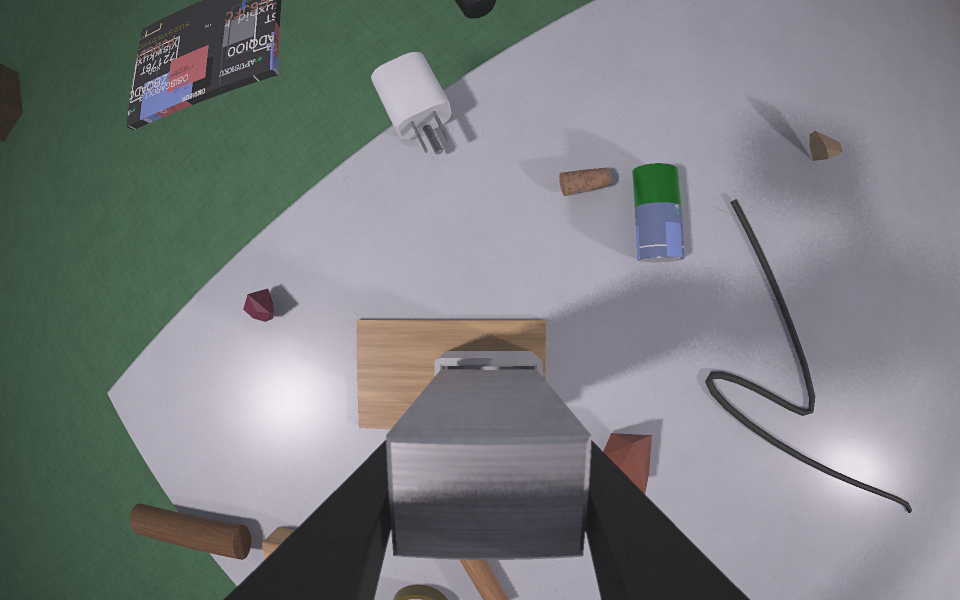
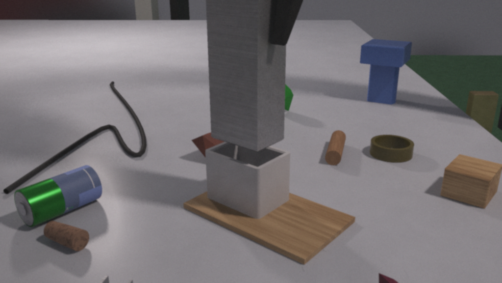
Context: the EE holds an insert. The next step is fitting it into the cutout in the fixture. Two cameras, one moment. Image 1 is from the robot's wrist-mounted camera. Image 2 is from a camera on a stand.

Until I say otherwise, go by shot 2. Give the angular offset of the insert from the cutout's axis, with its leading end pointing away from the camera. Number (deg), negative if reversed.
0

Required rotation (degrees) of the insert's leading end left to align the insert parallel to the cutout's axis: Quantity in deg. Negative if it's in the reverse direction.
0

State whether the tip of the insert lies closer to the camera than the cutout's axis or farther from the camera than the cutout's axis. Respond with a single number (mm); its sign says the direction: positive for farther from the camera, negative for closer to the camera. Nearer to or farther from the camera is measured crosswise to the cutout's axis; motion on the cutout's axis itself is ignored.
0.0

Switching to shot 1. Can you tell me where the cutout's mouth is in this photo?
(488,397)

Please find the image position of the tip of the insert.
(488,401)

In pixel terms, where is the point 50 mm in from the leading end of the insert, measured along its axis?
(488,432)

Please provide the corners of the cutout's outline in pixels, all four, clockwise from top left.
(442,366), (534,366), (533,428), (443,428)

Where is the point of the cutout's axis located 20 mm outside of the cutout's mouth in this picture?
(488,407)

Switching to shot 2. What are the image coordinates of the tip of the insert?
(247,139)

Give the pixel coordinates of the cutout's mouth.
(247,151)

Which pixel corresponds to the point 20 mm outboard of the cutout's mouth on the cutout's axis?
(247,123)

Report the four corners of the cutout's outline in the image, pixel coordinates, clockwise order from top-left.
(211,150), (238,138), (284,152), (257,166)

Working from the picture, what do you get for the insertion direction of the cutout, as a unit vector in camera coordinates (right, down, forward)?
[0.01, 0.93, 0.37]

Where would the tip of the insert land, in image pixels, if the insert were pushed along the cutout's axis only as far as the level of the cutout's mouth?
(247,151)

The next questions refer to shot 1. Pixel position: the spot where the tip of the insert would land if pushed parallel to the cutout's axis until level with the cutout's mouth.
(488,397)
